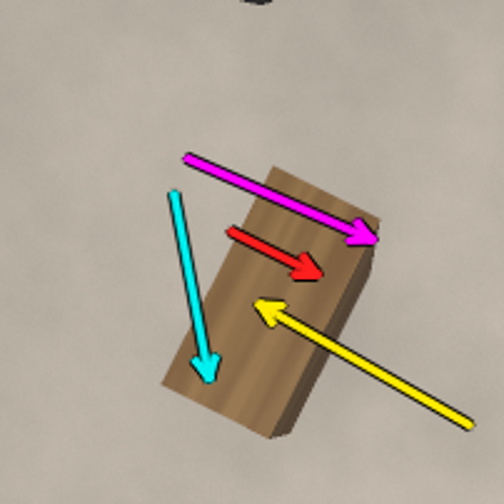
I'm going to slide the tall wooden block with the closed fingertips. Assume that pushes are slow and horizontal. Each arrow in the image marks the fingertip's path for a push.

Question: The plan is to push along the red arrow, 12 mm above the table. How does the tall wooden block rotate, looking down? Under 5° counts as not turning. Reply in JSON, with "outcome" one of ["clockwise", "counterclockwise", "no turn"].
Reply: {"outcome": "clockwise"}
